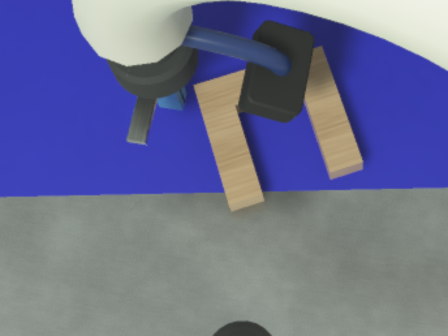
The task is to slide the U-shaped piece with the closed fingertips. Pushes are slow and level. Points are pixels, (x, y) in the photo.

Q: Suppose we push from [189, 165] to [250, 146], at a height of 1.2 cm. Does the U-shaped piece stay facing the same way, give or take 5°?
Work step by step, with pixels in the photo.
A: In the photo, it goes mostly right.
The center of mass is at [274, 118].
The push's line passes below the center of mass.
Pushing right, below the center of mass, turns it counterclockwise.
Answer: No.
